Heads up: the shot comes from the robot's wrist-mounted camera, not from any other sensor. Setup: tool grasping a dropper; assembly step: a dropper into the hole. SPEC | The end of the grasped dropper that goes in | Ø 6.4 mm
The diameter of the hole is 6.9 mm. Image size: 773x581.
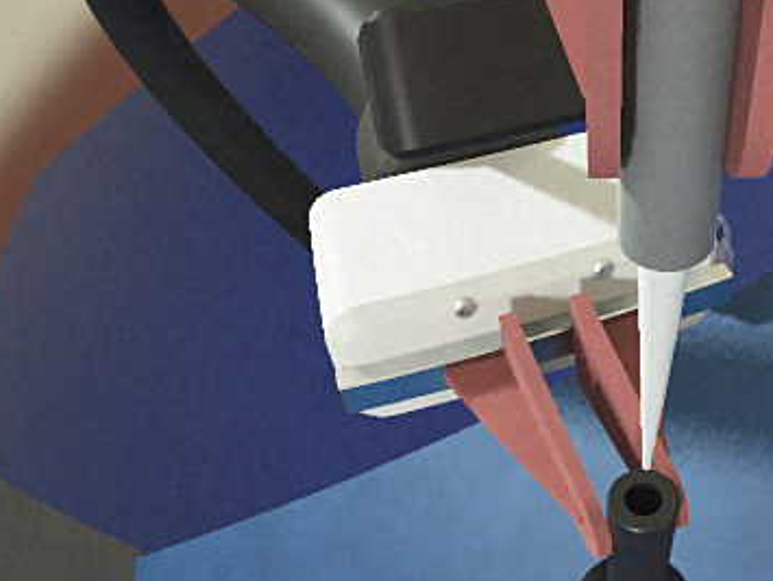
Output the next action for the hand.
It's lined up and straight, so guide it straight in.
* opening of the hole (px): [643, 499]
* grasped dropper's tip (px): [646, 466]
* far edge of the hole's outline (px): [645, 482]
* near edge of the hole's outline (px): [642, 516]
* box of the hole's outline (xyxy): [624, 482, 662, 516]
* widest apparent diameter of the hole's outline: 39 px
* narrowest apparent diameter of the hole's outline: 33 px
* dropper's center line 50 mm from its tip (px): [663, 267]
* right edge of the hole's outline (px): [662, 500]
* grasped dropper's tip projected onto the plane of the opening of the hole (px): [643, 499]
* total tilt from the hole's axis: 0°
